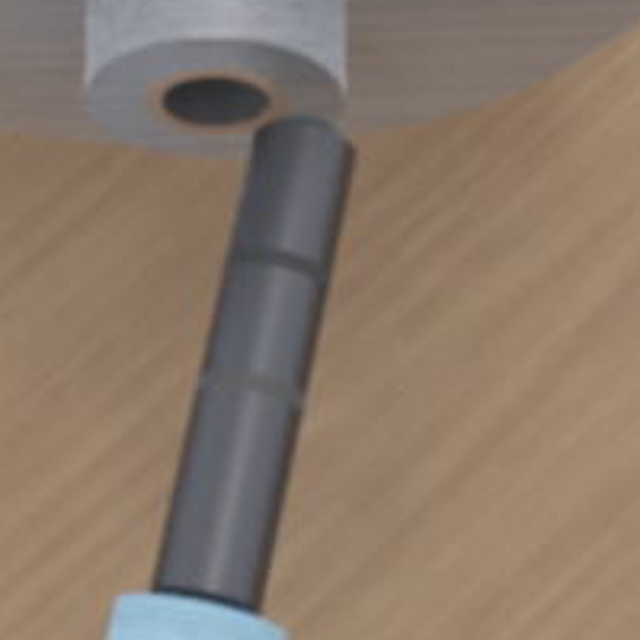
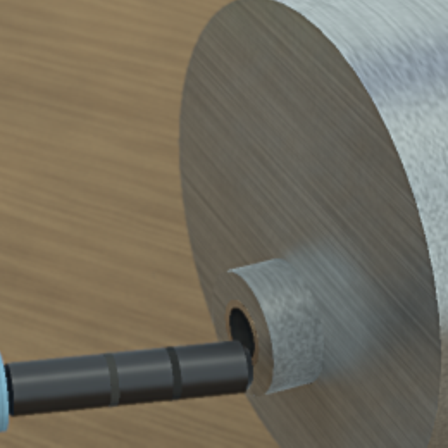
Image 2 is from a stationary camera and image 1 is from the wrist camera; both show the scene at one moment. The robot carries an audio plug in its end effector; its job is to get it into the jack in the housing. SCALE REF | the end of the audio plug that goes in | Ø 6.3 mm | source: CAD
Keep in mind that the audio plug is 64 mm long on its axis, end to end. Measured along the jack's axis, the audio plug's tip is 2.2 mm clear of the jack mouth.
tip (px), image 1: [308, 133]
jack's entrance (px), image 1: [215, 102]
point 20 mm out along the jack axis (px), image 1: [214, 418]
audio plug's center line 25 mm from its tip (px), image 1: [220, 531]
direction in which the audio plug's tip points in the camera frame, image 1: [0.20, -0.94, 0.29]
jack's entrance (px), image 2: [242, 333]
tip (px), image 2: [247, 366]
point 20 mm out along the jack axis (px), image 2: [92, 371]
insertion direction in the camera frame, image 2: [0.94, -0.18, 0.28]
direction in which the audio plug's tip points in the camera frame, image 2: [0.99, -0.08, 0.11]
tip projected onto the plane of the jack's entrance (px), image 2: [264, 361]
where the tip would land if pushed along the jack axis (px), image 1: [307, 100]
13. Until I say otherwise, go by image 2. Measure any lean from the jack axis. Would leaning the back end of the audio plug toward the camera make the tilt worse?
No
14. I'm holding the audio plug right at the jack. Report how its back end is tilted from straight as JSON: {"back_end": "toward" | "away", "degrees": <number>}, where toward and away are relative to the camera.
{"back_end": "away", "degrees": 8}
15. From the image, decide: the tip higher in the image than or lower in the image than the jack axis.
lower
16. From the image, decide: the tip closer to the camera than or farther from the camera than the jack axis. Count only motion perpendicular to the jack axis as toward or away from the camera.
closer
